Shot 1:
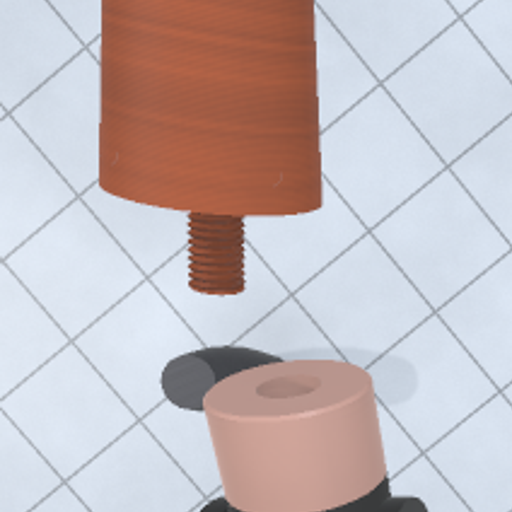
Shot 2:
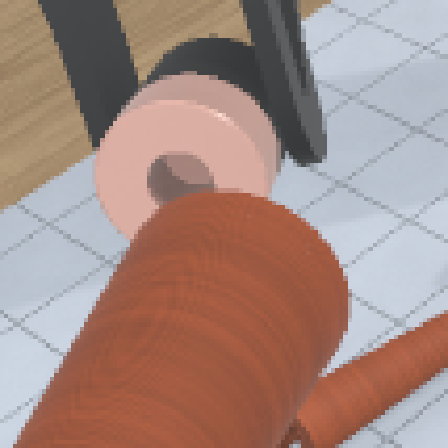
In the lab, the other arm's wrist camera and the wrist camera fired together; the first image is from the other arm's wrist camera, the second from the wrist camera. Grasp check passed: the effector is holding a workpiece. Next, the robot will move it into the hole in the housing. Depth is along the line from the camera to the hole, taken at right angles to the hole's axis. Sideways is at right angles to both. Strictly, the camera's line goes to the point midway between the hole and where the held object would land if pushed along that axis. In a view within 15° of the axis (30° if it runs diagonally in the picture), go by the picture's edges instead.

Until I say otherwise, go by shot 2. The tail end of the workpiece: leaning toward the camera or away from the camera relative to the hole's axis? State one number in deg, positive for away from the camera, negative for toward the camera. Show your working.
If it were straight, the workpiece would be seen about 20° from end-on
It's seen about 30° from end-on
Its tail end leans 30 - 20 = 10° away from the camera, so its leading end points toward the camera
So: +10

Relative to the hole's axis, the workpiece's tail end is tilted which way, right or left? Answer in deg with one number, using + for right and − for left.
-5
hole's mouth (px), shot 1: (289, 386)
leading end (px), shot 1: (217, 288)
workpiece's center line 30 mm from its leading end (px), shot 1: (213, 12)
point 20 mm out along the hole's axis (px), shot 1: (254, 213)
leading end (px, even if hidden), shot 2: (266, 245)
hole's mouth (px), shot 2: (180, 183)
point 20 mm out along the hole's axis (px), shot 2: (147, 244)
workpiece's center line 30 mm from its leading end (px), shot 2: (182, 386)
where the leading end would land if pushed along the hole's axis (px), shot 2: (277, 216)
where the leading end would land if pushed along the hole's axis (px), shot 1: (234, 367)
